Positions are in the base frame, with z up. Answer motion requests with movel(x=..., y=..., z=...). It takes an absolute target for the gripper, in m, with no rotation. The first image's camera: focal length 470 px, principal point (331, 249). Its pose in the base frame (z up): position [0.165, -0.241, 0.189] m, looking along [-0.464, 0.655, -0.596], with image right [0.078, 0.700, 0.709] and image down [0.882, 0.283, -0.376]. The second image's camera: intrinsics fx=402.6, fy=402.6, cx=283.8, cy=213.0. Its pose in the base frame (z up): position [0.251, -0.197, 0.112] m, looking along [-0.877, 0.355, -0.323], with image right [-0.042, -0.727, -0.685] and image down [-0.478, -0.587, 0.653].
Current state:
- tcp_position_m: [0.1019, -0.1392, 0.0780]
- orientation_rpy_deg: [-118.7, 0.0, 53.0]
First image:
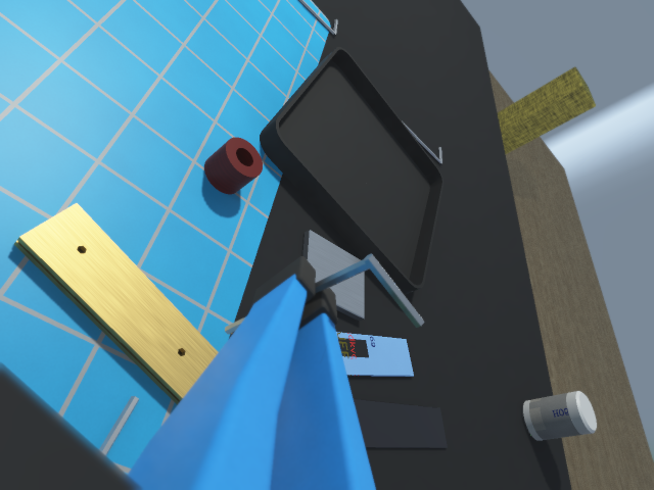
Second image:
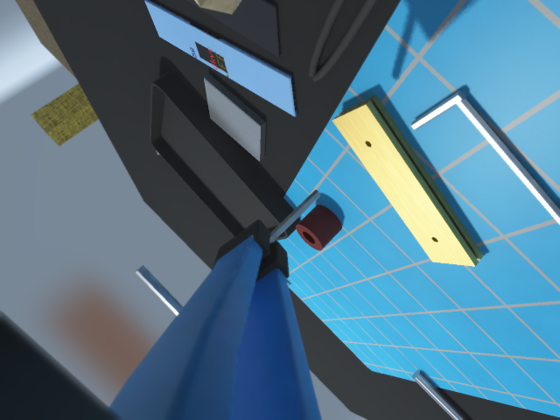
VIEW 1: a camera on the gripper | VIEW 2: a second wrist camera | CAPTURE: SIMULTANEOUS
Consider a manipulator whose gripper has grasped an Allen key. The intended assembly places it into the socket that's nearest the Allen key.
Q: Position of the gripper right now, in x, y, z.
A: [0.1019, -0.1392, 0.0780]

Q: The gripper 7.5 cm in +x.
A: movel(x=0.1769, y=-0.1392, z=0.0780)
